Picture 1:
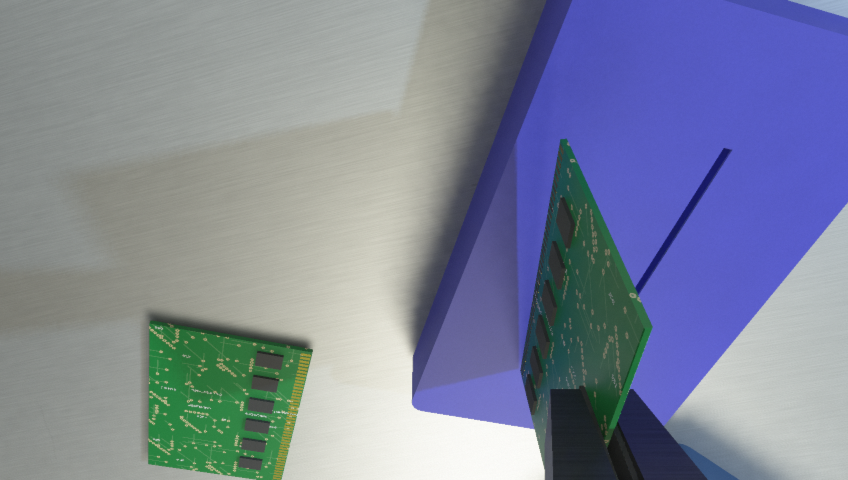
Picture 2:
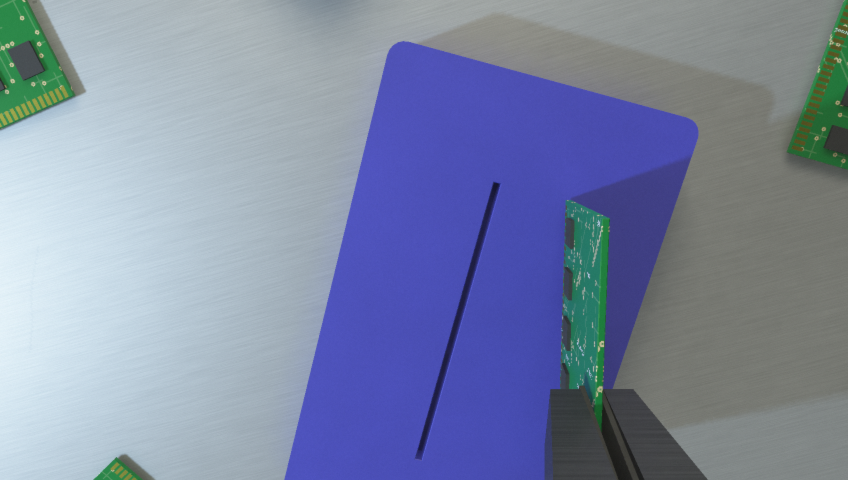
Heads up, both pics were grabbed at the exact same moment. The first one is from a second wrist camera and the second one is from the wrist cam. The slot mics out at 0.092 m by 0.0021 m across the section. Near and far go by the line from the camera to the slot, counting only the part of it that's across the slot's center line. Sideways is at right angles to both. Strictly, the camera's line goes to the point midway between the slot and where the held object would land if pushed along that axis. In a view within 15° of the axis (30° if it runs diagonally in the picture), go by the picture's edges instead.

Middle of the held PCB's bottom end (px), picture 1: [539, 273]
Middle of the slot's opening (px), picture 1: [644, 279]
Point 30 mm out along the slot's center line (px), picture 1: [675, 357]
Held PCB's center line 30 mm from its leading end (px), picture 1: [565, 358]
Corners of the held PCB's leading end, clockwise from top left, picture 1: [558, 146], [565, 146], [525, 365], [520, 366]
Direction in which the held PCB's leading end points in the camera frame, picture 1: [-0.09, -0.67, 0.73]
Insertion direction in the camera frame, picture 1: [0.00, -0.62, 0.78]
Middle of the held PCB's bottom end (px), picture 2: [563, 351]
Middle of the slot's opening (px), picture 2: [456, 327]
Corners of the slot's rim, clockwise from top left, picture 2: [492, 188], [499, 189], [423, 455], [416, 453]
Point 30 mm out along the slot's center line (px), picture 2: [461, 364]
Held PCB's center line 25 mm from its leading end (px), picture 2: [575, 379]
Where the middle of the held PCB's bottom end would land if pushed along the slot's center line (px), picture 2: [560, 346]
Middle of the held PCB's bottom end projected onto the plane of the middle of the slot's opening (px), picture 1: [537, 264]
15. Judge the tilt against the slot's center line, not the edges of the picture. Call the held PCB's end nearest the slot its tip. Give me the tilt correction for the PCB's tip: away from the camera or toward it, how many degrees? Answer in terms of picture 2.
Toward the camera, 6°
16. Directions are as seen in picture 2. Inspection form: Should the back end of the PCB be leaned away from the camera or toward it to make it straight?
The back end should be leaned 6° away from the camera.
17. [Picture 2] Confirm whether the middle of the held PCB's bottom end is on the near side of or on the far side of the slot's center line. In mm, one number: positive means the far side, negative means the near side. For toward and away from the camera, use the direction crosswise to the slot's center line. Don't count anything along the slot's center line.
17.3
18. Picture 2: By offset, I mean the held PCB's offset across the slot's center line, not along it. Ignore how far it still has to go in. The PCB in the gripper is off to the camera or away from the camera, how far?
Away from the camera, 17.3 mm.
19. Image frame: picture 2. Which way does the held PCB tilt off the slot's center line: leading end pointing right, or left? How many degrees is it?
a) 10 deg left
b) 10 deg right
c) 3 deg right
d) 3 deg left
c
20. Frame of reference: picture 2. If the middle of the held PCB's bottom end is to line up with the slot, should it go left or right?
Left
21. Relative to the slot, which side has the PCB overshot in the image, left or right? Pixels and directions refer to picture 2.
Right
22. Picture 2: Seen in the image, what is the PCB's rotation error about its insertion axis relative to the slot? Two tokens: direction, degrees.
anticlockwise 15
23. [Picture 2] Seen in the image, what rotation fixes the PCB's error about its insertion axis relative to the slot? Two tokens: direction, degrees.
clockwise 15
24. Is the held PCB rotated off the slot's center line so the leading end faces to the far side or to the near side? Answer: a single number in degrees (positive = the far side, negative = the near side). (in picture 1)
-6
